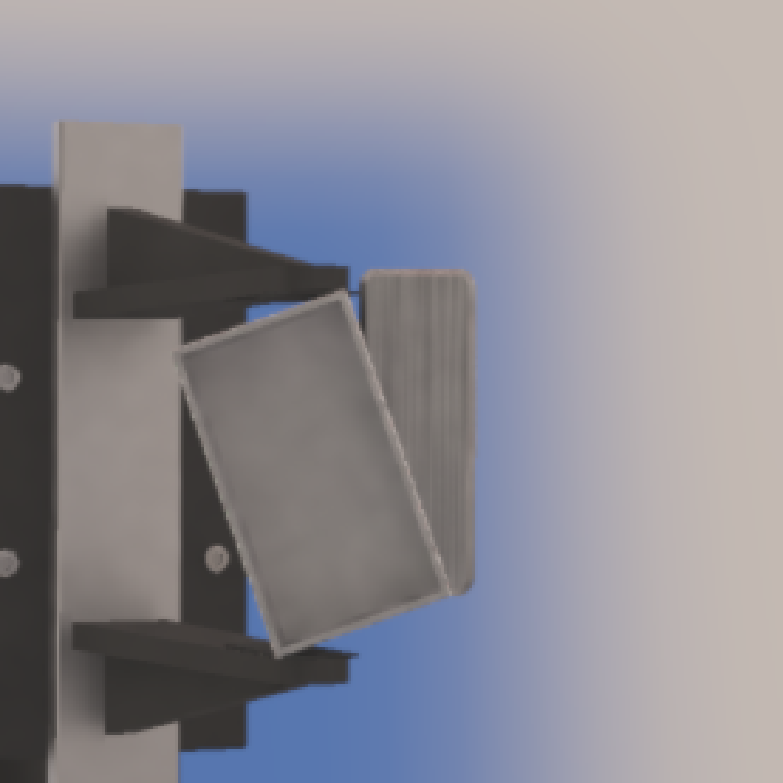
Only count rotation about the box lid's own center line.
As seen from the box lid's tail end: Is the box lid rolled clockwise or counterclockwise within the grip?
Clockwise

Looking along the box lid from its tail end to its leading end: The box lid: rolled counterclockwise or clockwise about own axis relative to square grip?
Clockwise

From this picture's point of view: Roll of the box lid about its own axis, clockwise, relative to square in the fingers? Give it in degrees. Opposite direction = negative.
-19

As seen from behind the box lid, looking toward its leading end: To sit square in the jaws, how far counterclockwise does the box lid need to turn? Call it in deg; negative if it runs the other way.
19
